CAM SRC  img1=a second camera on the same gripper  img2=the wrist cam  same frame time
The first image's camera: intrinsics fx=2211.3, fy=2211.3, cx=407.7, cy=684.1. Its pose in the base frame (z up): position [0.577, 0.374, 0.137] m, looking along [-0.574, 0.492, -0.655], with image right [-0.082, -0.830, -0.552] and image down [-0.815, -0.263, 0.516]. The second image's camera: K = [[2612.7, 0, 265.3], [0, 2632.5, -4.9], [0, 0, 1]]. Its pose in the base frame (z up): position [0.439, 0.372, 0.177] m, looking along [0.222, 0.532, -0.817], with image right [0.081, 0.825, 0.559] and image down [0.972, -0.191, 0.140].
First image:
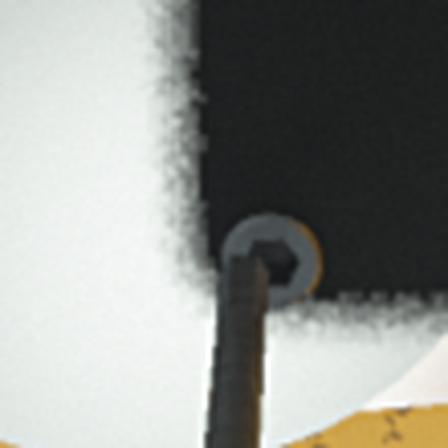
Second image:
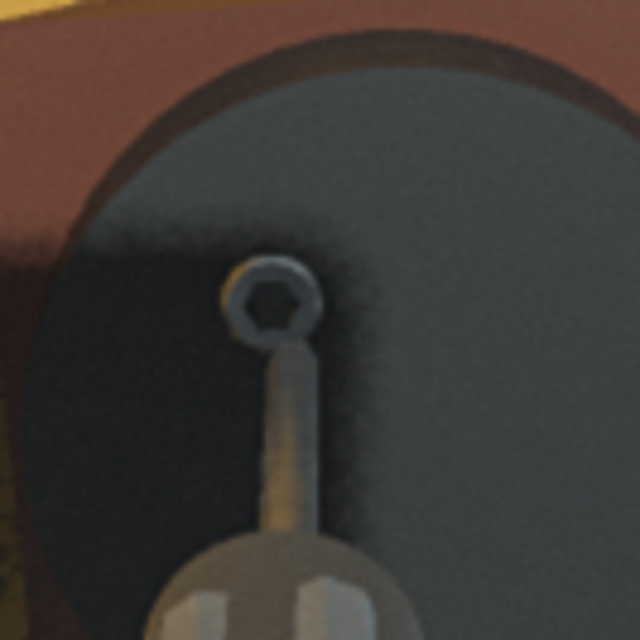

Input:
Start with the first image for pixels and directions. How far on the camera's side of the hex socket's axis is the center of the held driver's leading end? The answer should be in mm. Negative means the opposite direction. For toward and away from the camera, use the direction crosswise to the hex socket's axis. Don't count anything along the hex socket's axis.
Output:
+1.8
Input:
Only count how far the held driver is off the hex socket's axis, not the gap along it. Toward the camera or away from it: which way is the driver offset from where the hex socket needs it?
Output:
Toward
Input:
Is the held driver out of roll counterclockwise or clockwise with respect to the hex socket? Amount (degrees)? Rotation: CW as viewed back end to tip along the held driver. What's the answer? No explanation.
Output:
clockwise, 5°
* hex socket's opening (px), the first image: (271, 263)
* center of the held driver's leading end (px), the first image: (244, 273)
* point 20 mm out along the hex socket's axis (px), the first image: (260, 385)
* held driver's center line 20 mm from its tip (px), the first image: (235, 400)
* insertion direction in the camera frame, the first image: [-0.01, -0.57, 0.82]
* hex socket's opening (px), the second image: (271, 305)
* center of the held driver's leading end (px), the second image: (293, 360)
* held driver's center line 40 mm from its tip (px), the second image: (285, 601)
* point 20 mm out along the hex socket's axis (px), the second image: (270, 403)
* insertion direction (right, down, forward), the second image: [0.01, -0.22, 0.97]
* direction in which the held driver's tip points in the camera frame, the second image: [0.02, -0.23, 0.97]
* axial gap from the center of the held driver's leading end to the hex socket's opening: 6.2 mm
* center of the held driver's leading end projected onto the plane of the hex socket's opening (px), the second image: (292, 331)
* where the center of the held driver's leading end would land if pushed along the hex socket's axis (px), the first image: (248, 239)
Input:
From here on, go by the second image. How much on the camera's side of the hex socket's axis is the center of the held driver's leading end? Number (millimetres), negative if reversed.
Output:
-2.0
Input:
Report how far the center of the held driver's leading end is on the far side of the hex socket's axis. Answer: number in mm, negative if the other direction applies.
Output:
+2.0
